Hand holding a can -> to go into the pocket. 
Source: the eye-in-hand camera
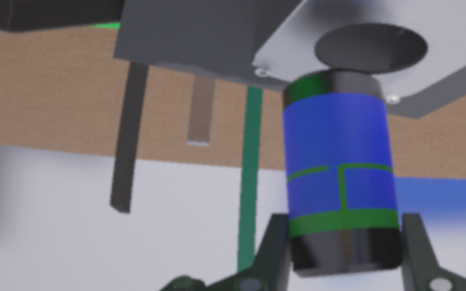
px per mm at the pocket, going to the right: 3.3
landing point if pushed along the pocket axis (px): x=332, y=55
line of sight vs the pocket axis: 63°
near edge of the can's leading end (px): x=330, y=68
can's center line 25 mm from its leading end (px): x=339, y=168
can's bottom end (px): x=331, y=86
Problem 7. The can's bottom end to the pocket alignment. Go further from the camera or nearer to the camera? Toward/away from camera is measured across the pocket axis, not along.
nearer
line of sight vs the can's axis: 67°
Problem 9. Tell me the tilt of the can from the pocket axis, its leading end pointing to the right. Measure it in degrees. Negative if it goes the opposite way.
-5
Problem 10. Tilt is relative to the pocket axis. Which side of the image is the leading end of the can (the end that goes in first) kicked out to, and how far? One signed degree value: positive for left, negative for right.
5°
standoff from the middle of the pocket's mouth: 11 mm
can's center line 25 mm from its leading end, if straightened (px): x=331, y=168
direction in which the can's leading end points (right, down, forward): [-0.09, -0.92, 0.37]
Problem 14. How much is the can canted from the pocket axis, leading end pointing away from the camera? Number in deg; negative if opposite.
0
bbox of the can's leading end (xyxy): [288, 68, 375, 102]
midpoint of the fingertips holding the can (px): x=345, y=236
